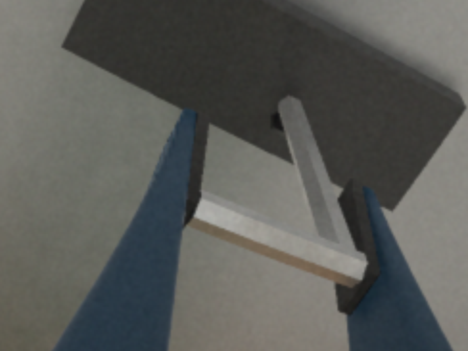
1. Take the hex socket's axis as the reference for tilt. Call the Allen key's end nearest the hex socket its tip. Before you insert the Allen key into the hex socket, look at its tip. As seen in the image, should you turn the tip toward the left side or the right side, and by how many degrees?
The right side, 4.9 degrees
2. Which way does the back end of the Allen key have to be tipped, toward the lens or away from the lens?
Away from the lens
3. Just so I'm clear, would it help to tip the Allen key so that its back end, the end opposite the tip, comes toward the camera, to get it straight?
No
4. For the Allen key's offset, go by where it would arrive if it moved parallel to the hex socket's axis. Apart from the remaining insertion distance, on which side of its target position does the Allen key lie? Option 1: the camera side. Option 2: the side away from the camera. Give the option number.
1
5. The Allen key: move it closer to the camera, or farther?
Farther
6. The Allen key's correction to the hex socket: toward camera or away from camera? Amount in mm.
Away from camera, 4.6 mm.
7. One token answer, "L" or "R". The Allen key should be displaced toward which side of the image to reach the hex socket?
L
